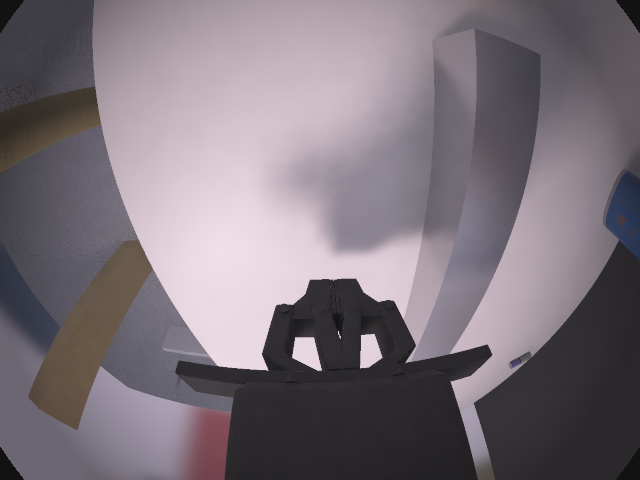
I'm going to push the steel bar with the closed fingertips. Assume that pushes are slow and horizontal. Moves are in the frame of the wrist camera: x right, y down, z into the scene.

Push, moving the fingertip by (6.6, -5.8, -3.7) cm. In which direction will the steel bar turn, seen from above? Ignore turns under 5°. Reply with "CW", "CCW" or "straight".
CW

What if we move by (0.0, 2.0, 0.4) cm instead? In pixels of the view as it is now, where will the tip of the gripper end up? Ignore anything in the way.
(331, 324)

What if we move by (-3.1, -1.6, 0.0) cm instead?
(270, 256)

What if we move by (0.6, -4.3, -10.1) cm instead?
(449, 40)

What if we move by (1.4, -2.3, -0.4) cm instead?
(362, 242)
